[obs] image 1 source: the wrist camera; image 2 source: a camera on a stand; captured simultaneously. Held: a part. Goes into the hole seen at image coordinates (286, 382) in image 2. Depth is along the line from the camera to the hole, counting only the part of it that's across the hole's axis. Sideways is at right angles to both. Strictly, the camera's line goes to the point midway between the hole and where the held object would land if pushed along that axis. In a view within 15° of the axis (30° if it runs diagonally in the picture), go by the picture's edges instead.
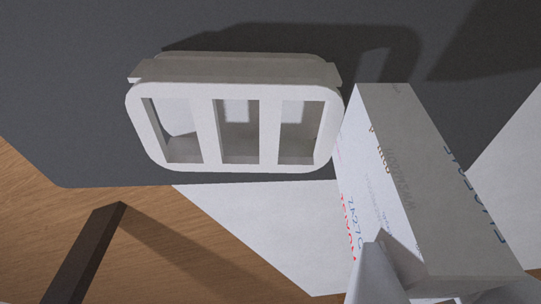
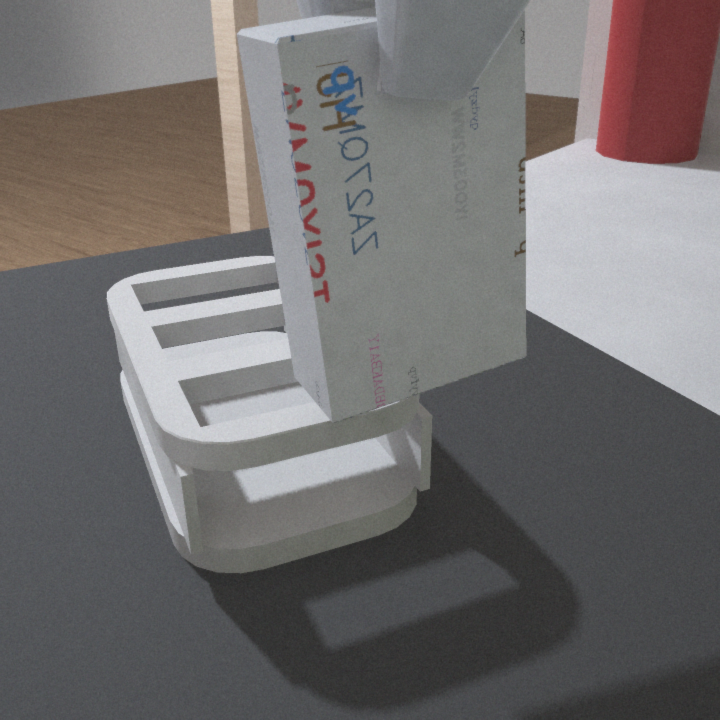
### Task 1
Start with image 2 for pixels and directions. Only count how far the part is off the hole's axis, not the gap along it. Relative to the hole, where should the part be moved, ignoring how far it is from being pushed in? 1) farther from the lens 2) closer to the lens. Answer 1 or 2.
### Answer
1
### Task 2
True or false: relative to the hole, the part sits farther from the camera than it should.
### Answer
False
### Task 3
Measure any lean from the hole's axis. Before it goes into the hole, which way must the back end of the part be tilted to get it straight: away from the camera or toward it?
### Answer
The back end must be tilted 2° away from the camera.
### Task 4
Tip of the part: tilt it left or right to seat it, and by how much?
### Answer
Left by 5°
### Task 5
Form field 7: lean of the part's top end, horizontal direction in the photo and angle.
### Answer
Left, 5°
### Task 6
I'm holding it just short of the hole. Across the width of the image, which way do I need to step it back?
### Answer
To the left.
